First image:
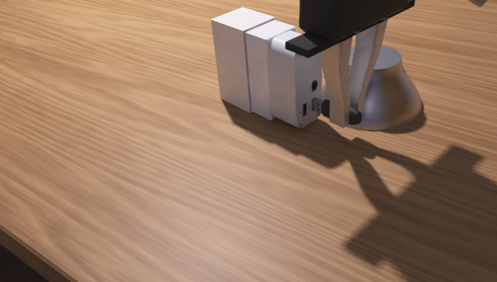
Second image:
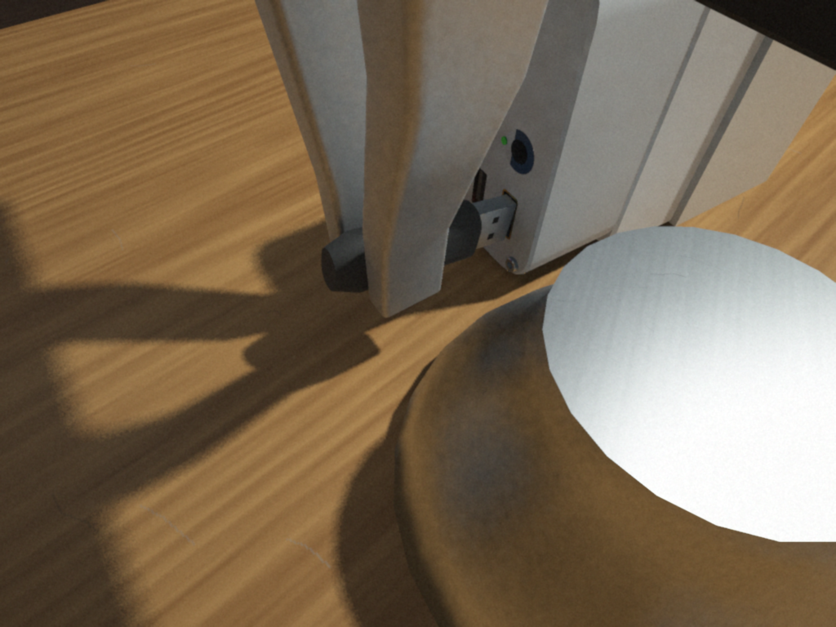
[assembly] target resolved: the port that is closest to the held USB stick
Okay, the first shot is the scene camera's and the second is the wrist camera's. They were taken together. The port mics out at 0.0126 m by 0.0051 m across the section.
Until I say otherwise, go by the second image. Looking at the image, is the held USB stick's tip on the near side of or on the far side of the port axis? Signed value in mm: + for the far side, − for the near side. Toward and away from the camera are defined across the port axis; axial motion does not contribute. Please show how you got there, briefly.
The second image: leading end at (505, 217), port at (506, 214)
The first image: leading end at (315, 104), port at (313, 104)
Let g be the gap along the axis, d the offset away from the second image's camera, and s the offset downward in the second image
s ≈ 0.5 mm
In the second image it looks 0.5 mm out along the axis: 0.84 g + 0.54 d = 0.5
In the first image it looks -0.5 mm across the axis (down is positive): 1.0 d + 0.03 s = -0.5
Solving: g = 0.9 mm, d = -0.5 mm
=> -0.5
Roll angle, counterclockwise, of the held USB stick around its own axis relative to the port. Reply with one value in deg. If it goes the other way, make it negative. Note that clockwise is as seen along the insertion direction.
-1
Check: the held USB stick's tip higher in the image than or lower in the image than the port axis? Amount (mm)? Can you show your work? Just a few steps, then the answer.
Leading end at (505, 217), port at (506, 214)
Gap along the axis ≈ 0.9 mm
Pushed straight in, it lands at (508, 216)
Its miss has a component of 2.1 px toward the bottom of the picture
Scale that way ≈ 3.9 px/mm
Offset = 2.1 / 3.9 = 0.5 mm
=> 0.5 mm lower
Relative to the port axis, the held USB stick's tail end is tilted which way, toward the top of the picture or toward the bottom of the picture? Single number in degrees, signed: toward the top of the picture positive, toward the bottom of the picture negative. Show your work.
Leading end at (505, 217)
30 mm back along its center line: (405, 247)
If it were straight, that would be at (405, 260)
The difference has a component of 12.1 px toward the top of the picture
At about 4.27 px/mm, that's 12.1 / 4.27 = 2.8 mm
Its tail end leans asin(2.8 / 30) = 5° that way, so its leading end points toward the bottom of the picture
=> 5
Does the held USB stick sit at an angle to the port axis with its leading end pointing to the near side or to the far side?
Far side
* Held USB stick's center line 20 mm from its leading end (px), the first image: (331, 109)
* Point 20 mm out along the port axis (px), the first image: (331, 112)
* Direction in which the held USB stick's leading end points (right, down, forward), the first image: [-0.64, -0.28, 0.71]
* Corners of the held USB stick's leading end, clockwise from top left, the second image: (506, 193), (517, 204), (504, 240), (494, 230)
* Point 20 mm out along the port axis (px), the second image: (442, 242)
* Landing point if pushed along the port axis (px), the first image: (314, 104)
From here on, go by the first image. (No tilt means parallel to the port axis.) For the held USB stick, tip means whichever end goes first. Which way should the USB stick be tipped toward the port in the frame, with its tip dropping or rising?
rising
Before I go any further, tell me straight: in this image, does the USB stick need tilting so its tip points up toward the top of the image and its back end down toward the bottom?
Yes
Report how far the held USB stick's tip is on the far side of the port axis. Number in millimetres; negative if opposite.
0.5
